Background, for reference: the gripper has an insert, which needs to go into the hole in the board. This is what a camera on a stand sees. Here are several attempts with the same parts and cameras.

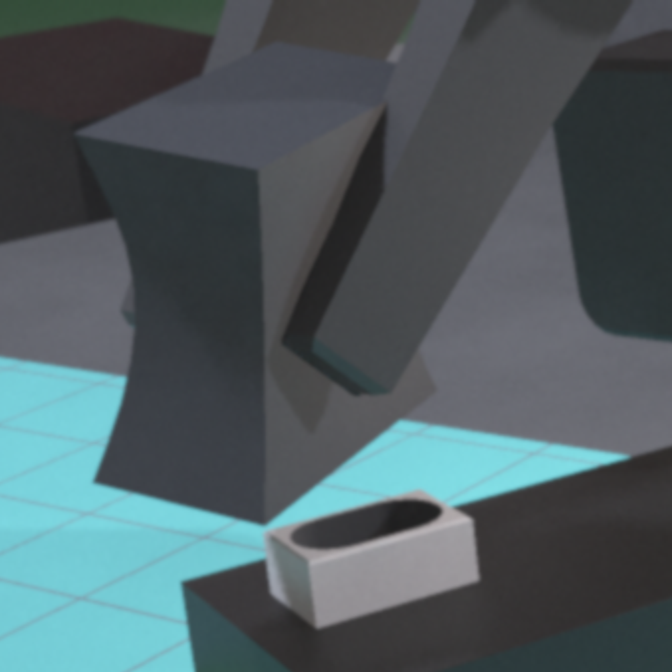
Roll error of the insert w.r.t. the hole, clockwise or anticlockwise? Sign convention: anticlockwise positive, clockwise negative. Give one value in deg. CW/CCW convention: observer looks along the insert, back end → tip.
36
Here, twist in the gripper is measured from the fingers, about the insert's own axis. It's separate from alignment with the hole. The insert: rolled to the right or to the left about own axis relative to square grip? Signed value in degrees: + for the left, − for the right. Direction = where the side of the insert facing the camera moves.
-19
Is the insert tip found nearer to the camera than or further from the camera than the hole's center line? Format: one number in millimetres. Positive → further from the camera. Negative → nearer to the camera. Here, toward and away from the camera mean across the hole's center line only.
-3.8
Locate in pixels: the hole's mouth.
(367, 523)
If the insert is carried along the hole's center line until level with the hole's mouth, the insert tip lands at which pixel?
(281, 545)
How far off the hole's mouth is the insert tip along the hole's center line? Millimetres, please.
7.1 mm

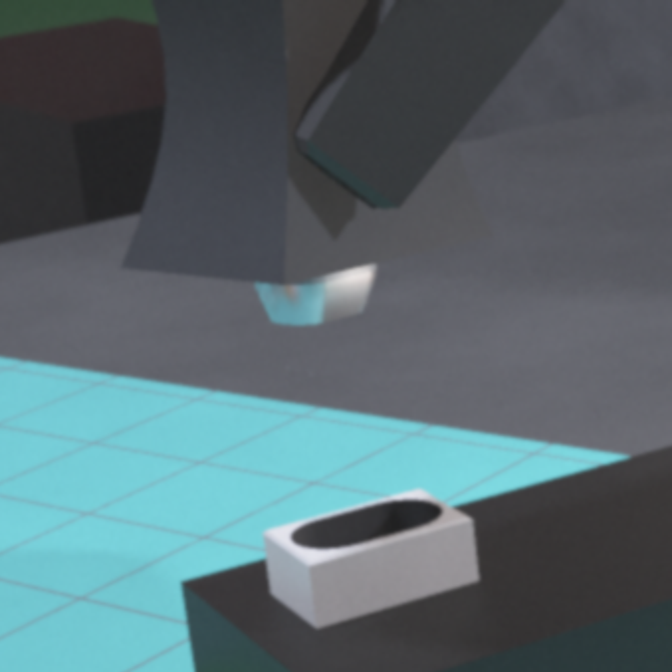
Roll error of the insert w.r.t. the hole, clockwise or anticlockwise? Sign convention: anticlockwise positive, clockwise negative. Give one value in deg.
30
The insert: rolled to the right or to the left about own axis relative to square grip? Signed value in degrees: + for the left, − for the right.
-30
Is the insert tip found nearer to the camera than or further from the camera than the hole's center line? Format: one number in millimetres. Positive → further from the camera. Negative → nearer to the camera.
-5.4
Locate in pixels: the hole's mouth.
(367, 523)
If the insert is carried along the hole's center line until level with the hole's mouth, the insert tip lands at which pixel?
(345, 541)
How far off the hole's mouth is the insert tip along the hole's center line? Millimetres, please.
28.7 mm

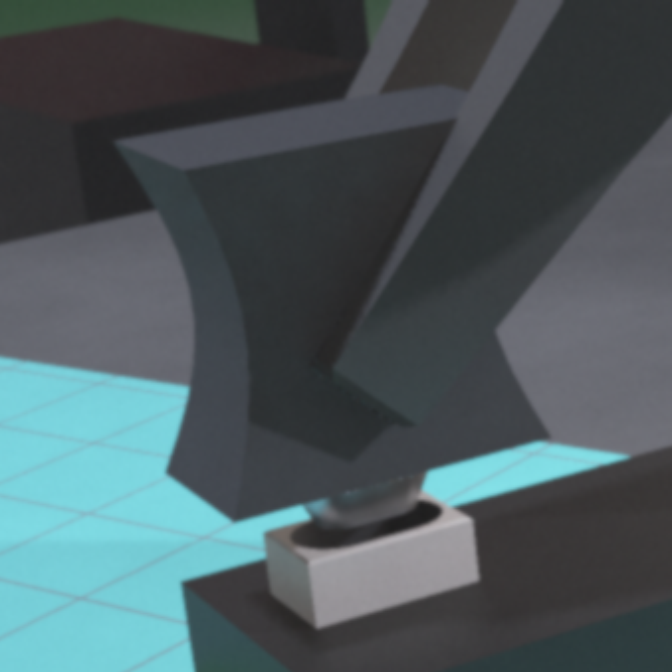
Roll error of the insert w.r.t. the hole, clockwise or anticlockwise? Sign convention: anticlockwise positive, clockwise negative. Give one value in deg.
0
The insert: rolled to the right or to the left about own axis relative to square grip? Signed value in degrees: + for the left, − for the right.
0
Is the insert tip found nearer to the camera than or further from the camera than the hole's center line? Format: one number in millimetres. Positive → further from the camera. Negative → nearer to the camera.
0.0
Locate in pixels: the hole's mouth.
(367, 523)
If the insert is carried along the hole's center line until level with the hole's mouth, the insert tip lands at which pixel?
(367, 523)
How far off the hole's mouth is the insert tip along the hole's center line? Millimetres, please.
1.4 mm

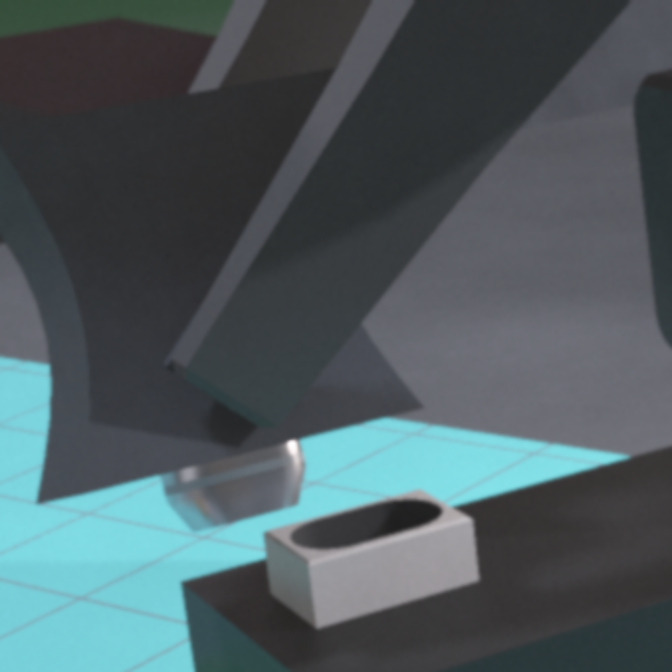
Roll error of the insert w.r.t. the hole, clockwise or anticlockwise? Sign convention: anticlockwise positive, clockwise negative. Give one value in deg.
0
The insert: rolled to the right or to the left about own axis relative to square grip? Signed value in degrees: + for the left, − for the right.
0
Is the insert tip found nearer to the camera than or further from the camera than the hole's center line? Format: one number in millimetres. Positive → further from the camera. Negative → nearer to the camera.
-9.0
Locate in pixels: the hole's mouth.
(367, 523)
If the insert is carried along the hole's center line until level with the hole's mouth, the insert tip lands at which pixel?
(252, 565)
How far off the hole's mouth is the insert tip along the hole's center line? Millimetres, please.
6.1 mm

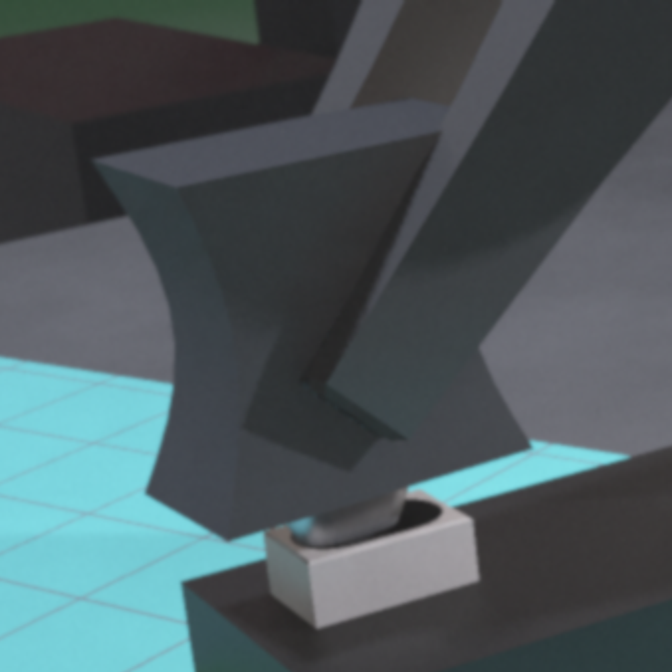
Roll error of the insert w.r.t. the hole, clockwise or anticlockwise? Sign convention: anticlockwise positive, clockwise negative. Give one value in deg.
5
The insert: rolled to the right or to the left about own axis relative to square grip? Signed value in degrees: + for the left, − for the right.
0
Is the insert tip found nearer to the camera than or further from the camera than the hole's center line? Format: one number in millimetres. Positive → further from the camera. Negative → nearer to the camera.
-1.4
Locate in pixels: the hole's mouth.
(367, 523)
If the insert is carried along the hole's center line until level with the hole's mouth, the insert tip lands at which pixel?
(348, 529)
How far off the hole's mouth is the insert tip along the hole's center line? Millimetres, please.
0.2 mm

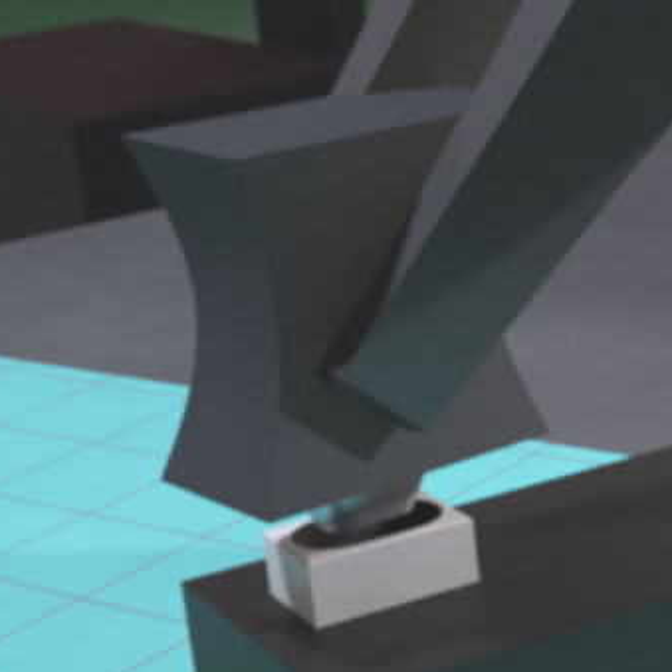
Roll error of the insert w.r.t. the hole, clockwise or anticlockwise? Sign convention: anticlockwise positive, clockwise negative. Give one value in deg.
12
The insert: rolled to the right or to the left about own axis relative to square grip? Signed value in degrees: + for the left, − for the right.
-12
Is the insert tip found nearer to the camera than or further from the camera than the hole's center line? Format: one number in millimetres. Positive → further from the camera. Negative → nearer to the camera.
-4.3
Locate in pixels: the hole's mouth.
(367, 523)
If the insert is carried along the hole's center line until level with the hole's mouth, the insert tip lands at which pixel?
(366, 536)
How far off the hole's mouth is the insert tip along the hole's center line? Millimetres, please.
2.8 mm
